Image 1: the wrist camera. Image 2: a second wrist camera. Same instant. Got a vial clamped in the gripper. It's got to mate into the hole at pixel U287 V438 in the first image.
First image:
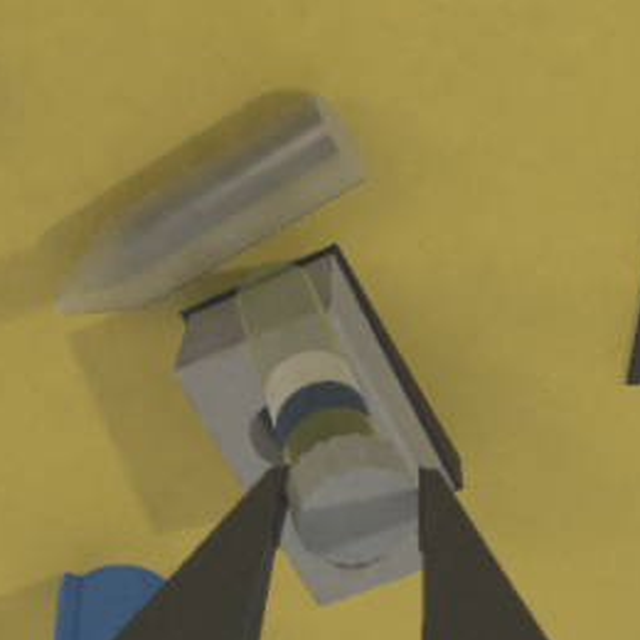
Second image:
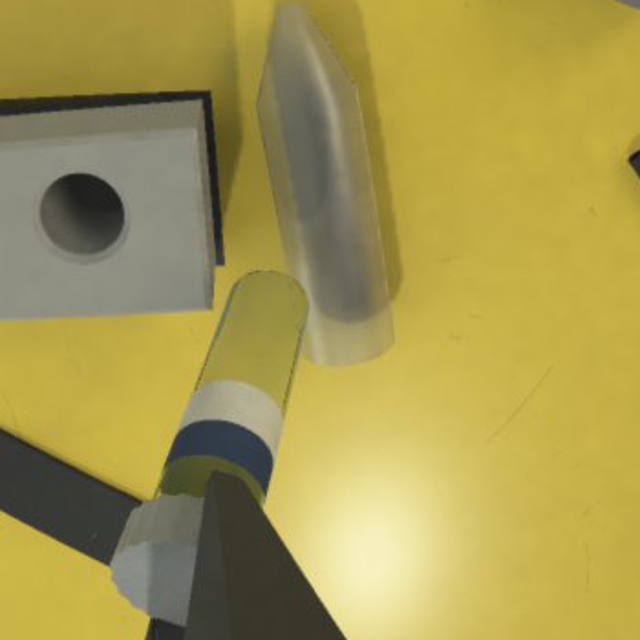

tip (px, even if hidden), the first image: (274, 294)
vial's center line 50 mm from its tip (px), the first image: (332, 449)
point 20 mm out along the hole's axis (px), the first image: (283, 488)
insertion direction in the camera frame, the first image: [-0.07, -0.30, 0.95]
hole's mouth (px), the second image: (80, 217)
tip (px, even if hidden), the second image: (269, 302)
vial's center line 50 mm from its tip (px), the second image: (210, 496)
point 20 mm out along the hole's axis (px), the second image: (60, 252)
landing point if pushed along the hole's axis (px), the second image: (267, 279)
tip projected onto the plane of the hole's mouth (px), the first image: (277, 273)
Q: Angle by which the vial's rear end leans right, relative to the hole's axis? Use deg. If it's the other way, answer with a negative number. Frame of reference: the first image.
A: 15
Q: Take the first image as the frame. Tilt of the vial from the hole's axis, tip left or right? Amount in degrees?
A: left, 15 degrees
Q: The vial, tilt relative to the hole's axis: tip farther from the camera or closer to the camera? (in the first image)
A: closer
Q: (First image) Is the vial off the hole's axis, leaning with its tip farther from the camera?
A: no
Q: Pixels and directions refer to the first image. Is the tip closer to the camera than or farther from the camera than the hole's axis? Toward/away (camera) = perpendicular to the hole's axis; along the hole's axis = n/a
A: closer
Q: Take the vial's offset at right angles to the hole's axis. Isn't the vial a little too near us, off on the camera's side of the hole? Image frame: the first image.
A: Yes
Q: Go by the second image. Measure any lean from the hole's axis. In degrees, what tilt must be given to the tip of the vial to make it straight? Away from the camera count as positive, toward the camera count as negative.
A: +13°
